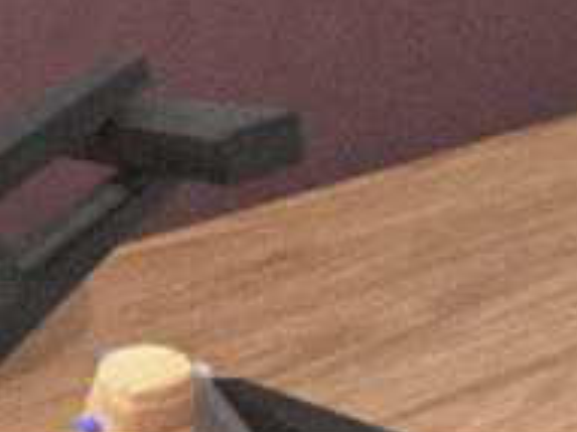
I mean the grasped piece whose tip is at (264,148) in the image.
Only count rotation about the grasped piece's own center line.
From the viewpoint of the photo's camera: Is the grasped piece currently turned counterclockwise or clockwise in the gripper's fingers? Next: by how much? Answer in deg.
Clockwise, 18 degrees
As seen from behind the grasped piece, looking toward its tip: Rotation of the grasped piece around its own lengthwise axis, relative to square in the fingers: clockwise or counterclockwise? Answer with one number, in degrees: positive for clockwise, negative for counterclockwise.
-18
